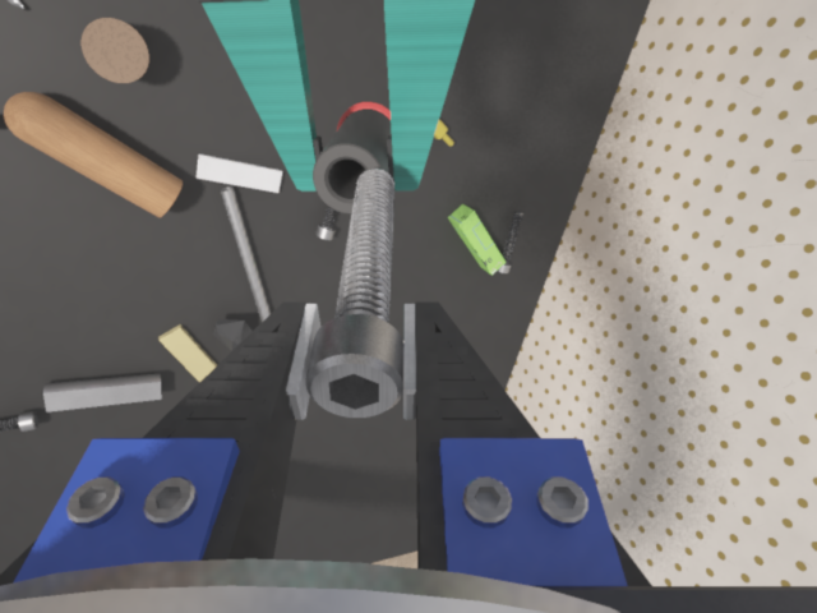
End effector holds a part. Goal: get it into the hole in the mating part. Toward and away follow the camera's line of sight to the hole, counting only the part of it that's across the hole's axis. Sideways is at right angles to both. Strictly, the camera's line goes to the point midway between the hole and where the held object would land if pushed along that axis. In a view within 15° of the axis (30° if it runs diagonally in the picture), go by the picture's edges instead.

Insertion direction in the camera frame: [0.06, -0.56, 0.83]
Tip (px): (375, 185)
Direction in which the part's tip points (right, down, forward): [0.00, -0.67, 0.75]
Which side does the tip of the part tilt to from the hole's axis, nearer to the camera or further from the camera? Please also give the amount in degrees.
Nearer, 6 deg
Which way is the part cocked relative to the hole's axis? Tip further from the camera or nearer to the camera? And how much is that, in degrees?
Nearer, 6 deg
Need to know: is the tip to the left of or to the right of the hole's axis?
Right
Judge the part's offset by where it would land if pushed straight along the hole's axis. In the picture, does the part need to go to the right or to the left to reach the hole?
It needs to go to the left.
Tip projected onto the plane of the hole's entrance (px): (377, 181)
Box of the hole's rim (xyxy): [327, 160, 368, 200]
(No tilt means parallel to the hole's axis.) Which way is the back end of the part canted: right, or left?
It's canted right.
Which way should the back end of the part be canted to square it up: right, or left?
It should be canted left.
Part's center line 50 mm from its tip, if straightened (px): (341, 285)
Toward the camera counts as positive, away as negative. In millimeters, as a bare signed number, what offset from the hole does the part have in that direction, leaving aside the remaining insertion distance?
3.3
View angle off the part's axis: 28 deg
